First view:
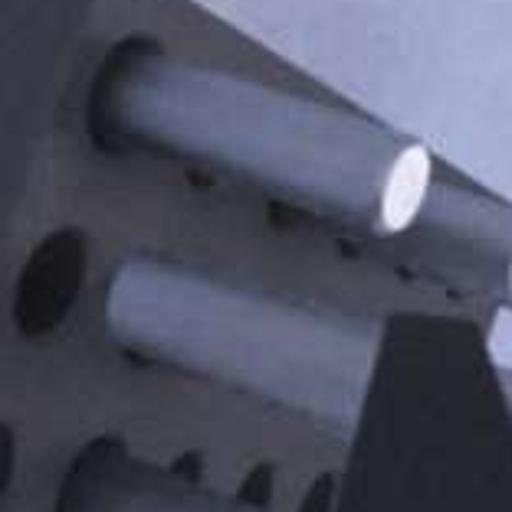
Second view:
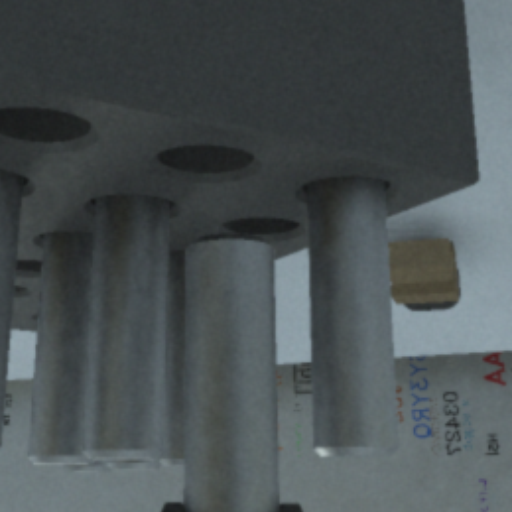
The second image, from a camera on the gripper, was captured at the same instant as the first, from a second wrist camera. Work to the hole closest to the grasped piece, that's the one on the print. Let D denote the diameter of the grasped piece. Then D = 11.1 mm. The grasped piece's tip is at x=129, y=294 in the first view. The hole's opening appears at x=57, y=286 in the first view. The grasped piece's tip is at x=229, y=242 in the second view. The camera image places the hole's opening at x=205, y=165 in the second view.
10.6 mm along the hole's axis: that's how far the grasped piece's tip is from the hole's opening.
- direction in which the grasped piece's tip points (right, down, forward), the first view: [-0.88, -0.29, 0.37]
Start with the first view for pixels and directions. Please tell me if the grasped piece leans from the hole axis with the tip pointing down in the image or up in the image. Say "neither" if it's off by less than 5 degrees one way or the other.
neither
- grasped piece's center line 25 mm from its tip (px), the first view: x=329, y=364
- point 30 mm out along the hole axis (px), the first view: x=283, y=373
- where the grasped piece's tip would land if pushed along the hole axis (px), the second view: x=230, y=162
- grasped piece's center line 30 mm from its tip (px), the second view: x=231, y=495
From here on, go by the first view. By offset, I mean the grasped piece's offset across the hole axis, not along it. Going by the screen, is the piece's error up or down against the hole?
The error is up on the screen.
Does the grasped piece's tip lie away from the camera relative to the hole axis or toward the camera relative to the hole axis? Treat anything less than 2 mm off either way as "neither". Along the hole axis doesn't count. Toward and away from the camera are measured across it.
toward
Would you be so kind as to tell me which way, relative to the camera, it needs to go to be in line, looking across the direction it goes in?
Away from the camera
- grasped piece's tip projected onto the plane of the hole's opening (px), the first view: x=51, y=264
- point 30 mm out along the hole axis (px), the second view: x=202, y=401
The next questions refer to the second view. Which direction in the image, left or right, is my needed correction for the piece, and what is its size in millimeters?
Left, 3 mm
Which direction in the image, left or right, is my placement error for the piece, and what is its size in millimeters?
Right, 3 mm
